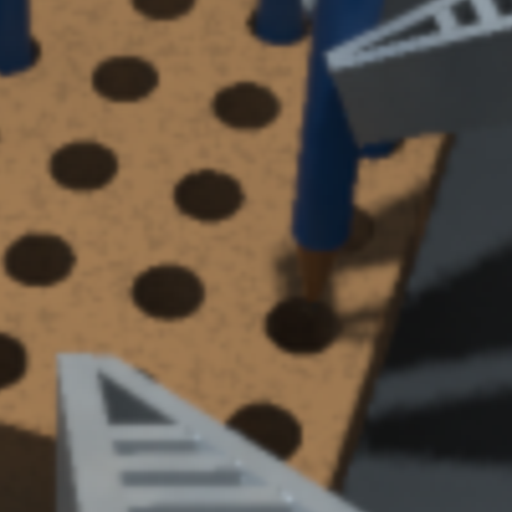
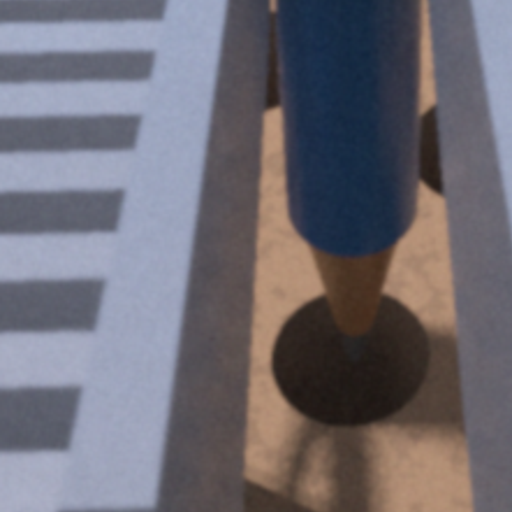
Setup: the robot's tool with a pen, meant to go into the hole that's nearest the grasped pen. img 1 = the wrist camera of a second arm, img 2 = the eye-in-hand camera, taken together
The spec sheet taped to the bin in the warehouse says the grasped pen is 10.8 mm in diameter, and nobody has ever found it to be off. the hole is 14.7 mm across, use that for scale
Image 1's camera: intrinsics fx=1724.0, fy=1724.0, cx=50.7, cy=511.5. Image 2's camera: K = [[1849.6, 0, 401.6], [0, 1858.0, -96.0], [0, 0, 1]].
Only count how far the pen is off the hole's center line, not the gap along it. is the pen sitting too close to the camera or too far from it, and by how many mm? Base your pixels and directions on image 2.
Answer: too close to the camera, 1.5 mm
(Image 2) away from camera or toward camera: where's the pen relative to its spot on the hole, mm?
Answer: toward camera, 1.5 mm
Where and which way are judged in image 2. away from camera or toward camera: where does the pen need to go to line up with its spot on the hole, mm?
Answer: away from camera, 1.5 mm
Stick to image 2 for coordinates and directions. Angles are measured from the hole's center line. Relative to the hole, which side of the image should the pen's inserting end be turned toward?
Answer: Right
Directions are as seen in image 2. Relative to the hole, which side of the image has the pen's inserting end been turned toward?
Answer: Left
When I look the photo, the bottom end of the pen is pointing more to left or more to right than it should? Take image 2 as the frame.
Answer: left
